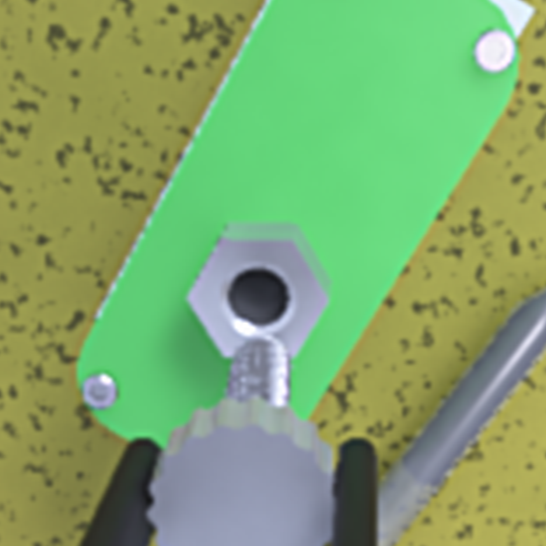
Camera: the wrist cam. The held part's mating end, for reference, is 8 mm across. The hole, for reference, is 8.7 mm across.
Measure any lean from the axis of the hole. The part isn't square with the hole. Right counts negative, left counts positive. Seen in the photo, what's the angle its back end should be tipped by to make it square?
3°
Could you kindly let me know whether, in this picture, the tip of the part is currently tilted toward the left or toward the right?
The tip is tilted toward the left.
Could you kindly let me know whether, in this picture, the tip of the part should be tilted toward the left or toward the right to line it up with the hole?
The tip should be tilted toward the right.
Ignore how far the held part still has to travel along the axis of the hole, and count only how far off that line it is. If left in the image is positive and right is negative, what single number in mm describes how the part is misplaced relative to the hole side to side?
-3 mm
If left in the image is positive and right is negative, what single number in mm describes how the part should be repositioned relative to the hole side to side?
+3 mm
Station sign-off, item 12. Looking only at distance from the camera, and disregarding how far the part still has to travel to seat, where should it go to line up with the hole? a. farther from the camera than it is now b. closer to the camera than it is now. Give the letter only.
b
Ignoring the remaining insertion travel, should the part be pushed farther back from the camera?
No.
